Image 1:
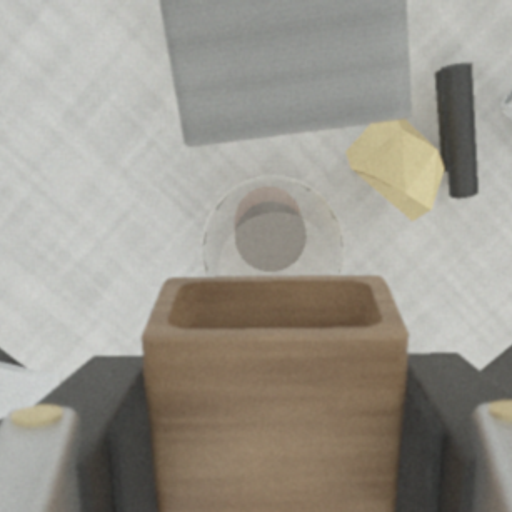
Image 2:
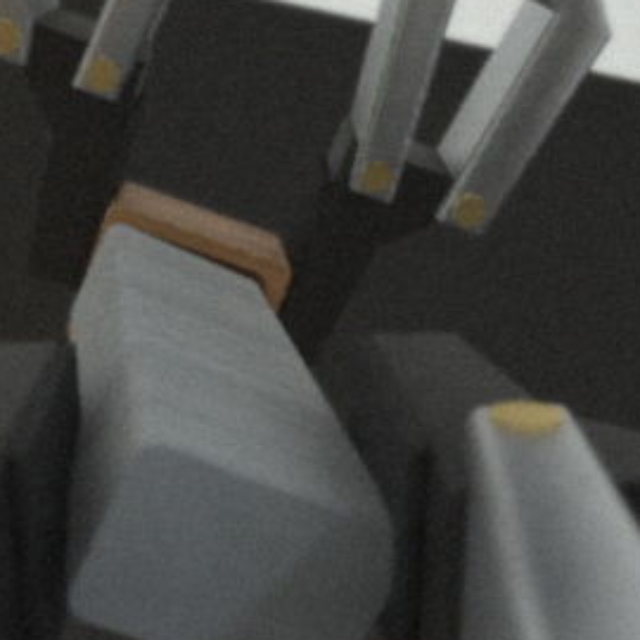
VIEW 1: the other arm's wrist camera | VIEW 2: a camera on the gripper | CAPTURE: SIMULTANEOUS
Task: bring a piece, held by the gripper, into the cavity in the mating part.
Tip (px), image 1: (299, 123)
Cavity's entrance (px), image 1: (274, 302)
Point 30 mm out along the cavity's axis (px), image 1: (272, 23)
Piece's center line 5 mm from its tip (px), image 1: (293, 71)
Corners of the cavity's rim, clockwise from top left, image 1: (180, 281), (368, 279), (385, 327), (163, 329)
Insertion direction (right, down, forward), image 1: [0.01, 0.89, 0.46]
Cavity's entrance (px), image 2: (178, 304)
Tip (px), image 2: (165, 303)
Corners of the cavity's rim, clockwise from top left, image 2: (120, 223), (273, 278), (233, 381), (84, 330)
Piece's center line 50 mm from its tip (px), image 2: (205, 450)
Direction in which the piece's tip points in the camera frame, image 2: [-0.10, -0.39, 0.91]
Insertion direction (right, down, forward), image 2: [0.01, -0.35, 0.94]
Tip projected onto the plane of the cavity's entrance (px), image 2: (170, 273)
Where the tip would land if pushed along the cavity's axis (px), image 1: (298, 314)
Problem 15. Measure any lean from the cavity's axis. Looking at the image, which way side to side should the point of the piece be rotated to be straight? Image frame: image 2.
Right
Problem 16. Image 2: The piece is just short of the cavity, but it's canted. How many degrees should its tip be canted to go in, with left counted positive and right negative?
-6°
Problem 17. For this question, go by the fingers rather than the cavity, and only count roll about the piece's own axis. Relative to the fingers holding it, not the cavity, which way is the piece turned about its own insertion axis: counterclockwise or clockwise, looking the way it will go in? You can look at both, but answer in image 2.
Clockwise
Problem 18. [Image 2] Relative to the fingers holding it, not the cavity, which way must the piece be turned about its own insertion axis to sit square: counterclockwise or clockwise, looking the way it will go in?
Counterclockwise
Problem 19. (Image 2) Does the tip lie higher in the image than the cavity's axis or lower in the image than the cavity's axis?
Higher
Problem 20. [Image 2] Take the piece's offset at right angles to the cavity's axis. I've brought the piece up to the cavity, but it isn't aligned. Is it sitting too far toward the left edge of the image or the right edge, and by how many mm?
The left edge, 1.2 mm
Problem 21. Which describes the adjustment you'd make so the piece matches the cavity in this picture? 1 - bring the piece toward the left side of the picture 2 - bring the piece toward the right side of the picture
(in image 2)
2
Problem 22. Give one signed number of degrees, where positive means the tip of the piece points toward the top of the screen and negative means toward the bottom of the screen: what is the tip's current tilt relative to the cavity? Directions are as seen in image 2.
3
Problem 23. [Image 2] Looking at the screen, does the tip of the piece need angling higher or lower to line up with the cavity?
Lower
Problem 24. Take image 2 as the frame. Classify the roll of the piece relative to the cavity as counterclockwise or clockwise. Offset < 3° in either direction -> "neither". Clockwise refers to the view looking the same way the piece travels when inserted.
Clockwise
